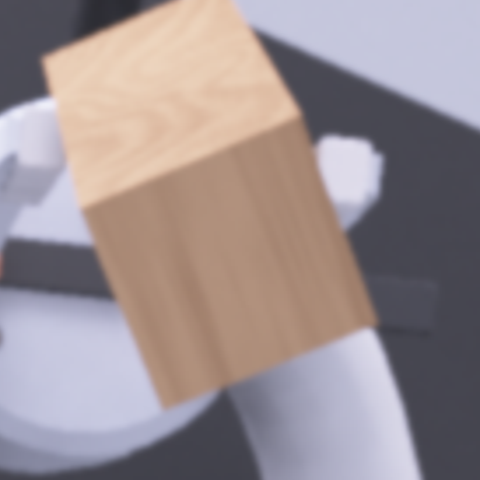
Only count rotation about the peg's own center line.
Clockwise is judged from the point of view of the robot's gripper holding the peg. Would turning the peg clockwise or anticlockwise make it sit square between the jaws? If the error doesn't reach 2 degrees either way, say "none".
Anticlockwise

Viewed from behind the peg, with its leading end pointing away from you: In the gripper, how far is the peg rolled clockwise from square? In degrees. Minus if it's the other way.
+30

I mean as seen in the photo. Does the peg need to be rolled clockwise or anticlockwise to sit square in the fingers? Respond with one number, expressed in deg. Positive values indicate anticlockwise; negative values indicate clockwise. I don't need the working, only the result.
-30
